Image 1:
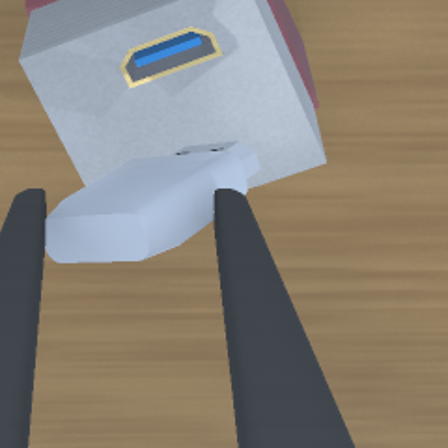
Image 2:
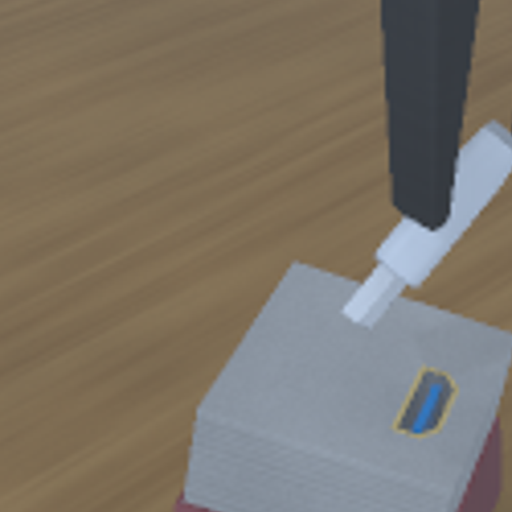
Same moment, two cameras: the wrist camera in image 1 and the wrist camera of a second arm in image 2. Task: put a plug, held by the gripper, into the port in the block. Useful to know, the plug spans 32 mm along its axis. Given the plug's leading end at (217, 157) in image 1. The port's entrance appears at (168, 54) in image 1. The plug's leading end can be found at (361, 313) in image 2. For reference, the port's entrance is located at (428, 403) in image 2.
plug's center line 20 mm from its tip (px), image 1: (144, 205)
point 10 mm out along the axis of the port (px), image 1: (168, 87)
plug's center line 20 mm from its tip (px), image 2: (451, 203)
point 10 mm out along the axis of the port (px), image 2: (441, 350)
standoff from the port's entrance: 14 mm
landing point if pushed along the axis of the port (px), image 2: (345, 390)
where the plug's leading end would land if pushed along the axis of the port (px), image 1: (213, 107)
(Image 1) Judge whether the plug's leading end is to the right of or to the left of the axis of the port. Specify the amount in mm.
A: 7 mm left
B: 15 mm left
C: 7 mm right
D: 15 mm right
C
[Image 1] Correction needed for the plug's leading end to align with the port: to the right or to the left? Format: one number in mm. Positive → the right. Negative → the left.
-7
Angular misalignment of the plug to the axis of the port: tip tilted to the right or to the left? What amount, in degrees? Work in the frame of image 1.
right, 31°
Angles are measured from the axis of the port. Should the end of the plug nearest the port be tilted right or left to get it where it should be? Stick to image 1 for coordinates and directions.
left
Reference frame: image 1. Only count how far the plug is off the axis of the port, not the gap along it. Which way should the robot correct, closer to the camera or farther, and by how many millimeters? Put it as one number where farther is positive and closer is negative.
-10 mm
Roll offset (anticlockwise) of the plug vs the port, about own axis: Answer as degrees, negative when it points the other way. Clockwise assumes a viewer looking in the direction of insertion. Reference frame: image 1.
-2
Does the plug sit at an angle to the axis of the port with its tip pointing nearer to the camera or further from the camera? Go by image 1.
further
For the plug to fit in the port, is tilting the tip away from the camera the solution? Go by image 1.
No
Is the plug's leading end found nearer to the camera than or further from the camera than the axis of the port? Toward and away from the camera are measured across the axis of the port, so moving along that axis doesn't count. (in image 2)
nearer
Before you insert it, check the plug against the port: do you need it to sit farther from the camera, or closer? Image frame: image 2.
Farther
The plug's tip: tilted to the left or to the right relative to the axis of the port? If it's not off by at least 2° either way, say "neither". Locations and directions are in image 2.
left
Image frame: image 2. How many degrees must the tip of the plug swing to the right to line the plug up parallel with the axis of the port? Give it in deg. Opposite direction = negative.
+25
